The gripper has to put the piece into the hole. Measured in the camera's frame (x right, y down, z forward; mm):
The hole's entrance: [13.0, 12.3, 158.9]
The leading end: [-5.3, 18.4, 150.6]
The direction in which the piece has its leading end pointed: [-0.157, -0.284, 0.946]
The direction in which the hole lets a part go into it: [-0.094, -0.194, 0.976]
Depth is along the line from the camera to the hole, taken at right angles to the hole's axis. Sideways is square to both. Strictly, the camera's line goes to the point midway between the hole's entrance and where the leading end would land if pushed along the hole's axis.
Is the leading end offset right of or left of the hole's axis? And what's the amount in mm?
19 mm left
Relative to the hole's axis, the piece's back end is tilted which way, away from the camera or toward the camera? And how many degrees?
6.4° away
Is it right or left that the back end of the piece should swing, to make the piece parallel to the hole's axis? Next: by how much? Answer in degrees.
1.5° left
